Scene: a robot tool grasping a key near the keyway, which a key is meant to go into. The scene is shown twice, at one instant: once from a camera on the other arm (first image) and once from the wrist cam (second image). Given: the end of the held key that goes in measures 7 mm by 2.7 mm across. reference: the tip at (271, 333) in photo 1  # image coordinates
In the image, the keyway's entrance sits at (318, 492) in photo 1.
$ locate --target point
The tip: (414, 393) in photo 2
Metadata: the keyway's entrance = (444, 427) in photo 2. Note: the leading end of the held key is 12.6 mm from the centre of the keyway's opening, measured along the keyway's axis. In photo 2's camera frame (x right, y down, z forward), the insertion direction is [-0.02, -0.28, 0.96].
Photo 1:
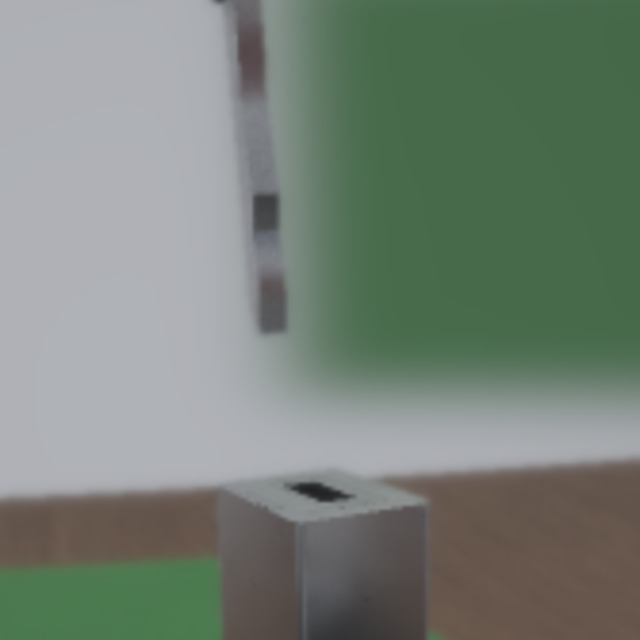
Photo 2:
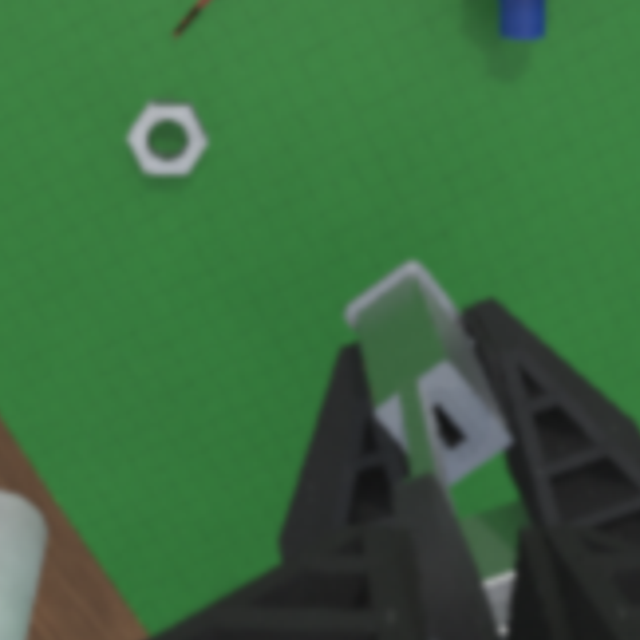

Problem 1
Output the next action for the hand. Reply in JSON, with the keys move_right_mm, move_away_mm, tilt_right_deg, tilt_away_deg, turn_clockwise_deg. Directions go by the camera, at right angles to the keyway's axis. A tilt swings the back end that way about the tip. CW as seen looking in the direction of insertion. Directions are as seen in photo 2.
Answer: {"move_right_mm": 2.4, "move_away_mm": 13.3, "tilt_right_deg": 2, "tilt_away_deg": 3, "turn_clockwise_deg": -14}
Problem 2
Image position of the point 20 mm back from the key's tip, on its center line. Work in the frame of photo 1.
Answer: (253, 126)
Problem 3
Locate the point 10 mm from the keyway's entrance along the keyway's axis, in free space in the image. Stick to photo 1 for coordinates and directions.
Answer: (315, 376)
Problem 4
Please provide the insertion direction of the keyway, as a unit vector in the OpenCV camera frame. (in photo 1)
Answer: [0.05, 0.99, 0.14]
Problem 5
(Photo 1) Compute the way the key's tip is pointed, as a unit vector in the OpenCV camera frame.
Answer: [0.08, 0.99, 0.08]
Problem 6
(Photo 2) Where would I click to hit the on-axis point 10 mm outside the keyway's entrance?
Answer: (455, 462)
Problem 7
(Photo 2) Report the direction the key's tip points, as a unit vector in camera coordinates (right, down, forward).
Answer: [0.03, -0.25, 0.97]
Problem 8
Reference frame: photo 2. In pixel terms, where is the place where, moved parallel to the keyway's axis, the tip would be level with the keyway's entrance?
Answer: (402, 351)
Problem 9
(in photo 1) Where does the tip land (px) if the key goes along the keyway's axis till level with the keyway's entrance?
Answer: (275, 463)
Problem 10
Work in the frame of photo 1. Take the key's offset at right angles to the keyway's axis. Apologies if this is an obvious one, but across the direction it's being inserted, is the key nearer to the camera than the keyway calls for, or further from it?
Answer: further
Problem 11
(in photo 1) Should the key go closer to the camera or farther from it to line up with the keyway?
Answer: Closer
